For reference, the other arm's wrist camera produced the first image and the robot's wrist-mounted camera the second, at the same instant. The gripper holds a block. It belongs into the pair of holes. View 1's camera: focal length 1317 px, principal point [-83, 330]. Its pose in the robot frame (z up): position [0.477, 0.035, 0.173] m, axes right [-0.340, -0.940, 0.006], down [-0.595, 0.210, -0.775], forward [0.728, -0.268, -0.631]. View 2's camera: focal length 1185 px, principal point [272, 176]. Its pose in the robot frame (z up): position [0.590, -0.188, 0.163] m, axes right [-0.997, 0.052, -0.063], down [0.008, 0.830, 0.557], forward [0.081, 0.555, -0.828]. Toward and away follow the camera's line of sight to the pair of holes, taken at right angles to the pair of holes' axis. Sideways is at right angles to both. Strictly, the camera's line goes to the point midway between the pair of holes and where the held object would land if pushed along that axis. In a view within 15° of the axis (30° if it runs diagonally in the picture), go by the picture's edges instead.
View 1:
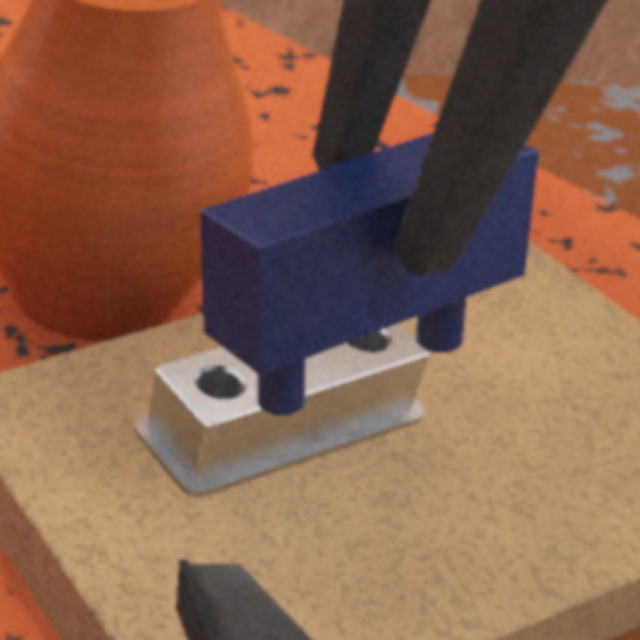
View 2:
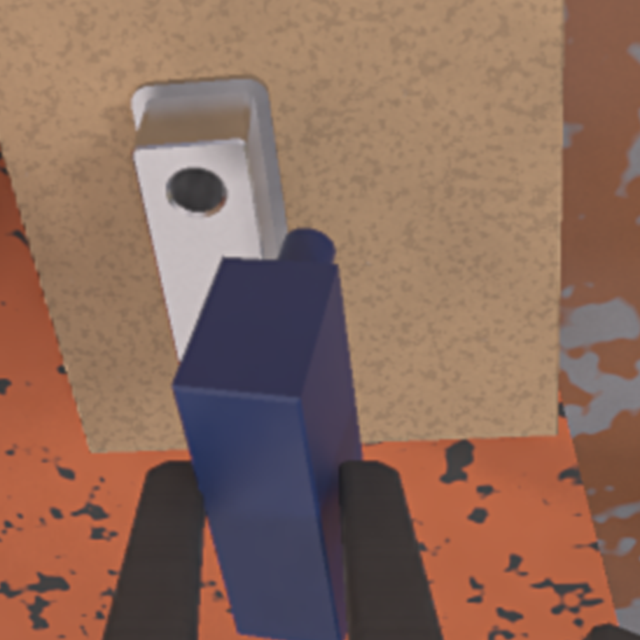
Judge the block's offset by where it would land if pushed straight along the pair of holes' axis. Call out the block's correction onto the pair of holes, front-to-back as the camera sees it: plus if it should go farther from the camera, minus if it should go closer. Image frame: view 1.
+12.1 mm

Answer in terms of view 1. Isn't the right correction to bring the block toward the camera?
No

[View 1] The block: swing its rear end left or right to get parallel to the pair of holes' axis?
Right

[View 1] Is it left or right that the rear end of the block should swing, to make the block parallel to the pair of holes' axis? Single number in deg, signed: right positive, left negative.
11

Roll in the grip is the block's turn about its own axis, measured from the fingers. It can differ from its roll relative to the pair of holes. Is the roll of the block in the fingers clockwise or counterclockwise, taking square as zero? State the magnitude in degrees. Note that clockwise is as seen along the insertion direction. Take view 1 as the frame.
Counterclockwise, 8°

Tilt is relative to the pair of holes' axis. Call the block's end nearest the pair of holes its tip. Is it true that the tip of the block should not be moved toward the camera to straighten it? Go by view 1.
Yes

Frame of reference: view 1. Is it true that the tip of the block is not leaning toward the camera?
No

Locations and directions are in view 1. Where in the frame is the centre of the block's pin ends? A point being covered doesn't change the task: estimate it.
[361, 373]

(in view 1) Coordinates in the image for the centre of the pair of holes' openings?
[294, 358]

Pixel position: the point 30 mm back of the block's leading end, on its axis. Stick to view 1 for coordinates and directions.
[369, 197]

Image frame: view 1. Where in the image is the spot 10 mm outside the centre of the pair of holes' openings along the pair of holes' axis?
[306, 311]

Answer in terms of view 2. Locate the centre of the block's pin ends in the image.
[322, 326]

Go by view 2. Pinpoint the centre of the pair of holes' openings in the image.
[212, 277]

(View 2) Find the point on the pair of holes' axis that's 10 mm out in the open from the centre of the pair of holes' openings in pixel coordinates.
[204, 323]

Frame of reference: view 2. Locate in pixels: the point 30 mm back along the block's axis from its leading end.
[270, 510]

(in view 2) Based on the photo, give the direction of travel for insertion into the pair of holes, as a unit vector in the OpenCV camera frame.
[0.06, -0.56, 0.83]

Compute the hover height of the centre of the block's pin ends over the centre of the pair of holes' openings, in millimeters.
10.0 mm

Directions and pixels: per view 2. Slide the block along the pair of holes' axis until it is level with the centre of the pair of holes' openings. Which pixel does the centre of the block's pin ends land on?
[324, 280]

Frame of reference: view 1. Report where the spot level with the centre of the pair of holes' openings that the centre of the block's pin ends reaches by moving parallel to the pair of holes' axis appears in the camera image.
[347, 421]

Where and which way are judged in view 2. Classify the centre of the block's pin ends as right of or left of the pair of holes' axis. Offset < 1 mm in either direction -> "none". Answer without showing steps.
Right

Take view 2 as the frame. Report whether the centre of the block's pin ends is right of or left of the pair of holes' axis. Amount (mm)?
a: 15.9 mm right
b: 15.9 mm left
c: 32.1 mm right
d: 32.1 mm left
a
